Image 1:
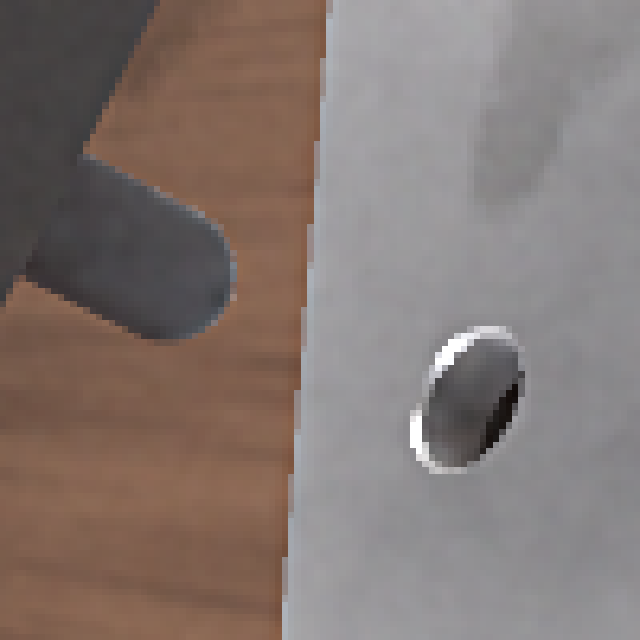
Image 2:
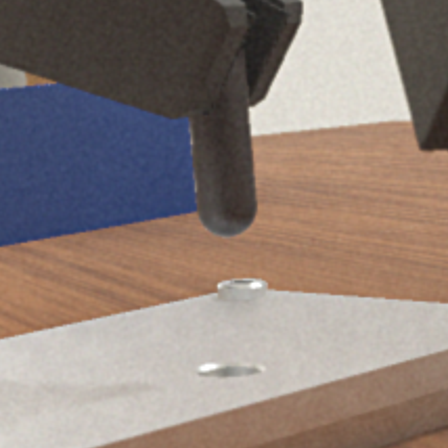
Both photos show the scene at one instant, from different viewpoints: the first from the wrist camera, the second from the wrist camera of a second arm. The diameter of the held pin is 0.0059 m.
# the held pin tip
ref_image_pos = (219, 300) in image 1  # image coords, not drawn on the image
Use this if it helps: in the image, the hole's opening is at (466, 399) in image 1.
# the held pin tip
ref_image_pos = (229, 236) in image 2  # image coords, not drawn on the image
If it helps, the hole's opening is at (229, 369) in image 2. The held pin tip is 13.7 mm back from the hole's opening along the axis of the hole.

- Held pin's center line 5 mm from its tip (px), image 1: (128, 253)
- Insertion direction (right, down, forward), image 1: [0.82, 0.35, 0.46]
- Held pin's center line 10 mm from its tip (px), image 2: (220, 137)
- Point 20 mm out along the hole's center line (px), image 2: (217, 174)
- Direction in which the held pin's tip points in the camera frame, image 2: [0.12, 0.98, 0.15]
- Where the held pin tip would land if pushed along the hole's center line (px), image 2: (237, 370)
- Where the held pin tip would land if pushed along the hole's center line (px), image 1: (454, 412)
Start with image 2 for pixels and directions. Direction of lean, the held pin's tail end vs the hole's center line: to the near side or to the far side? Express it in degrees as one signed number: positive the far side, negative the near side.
-1
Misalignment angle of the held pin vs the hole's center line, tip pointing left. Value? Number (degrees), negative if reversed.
-1
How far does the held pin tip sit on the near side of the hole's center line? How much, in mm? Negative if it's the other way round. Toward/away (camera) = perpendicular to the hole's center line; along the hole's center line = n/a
0.2
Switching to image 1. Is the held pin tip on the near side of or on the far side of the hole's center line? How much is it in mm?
Far side, 0.4 mm
